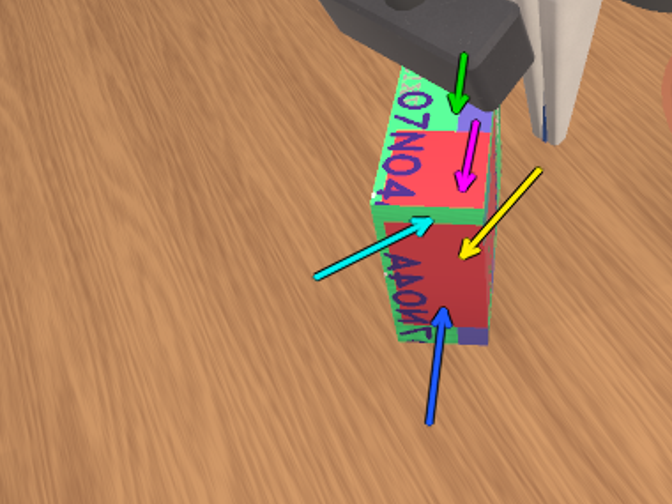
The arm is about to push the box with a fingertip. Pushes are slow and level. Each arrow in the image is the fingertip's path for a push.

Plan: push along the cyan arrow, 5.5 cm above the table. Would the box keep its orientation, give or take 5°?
No
